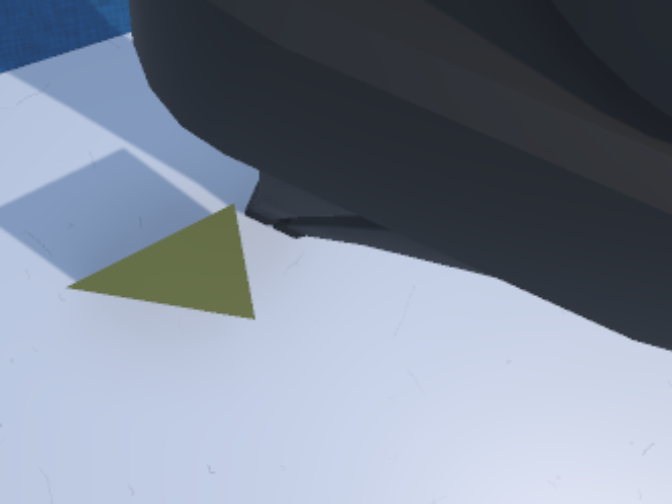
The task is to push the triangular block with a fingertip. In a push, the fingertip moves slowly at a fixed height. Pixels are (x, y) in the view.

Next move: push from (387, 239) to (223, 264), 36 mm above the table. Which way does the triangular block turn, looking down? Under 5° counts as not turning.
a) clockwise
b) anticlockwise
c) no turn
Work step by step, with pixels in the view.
In the view, it goes mostly left.
The center of mass is at (182, 270).
The push's line passes through the center of mass.
Pushing left, through the center of mass, slides it with almost no turn.
Answer: c
